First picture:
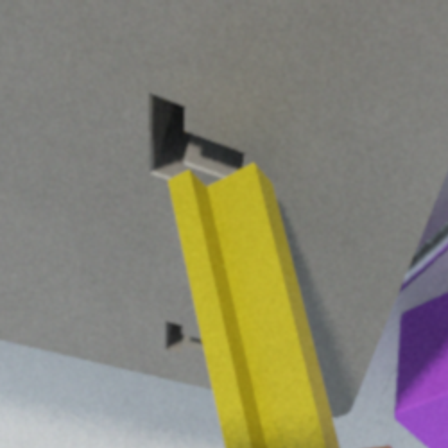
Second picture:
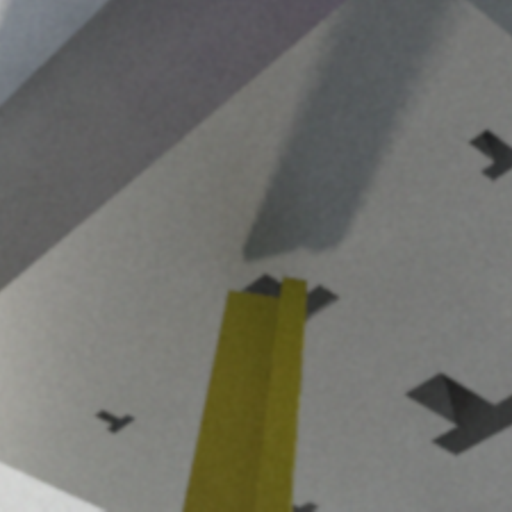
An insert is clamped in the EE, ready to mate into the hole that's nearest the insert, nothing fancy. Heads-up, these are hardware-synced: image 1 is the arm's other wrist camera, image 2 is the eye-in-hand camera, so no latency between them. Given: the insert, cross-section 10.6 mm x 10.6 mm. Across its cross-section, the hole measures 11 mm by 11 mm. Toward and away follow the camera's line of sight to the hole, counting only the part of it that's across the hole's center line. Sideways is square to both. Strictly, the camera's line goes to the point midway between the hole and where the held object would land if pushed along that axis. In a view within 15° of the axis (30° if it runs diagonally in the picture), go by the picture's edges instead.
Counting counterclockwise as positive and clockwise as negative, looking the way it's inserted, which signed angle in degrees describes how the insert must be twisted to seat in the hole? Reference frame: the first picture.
-42°
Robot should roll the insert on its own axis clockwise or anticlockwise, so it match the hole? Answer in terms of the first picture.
clockwise
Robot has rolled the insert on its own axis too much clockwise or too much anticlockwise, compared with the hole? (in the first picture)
anticlockwise
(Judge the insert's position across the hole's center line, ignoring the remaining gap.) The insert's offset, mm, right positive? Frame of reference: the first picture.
4 mm
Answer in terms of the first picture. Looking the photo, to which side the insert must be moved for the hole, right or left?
Left
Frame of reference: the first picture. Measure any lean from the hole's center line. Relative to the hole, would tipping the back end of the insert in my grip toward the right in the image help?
No
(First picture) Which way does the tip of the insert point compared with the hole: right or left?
Left
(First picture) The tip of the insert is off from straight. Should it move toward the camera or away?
away
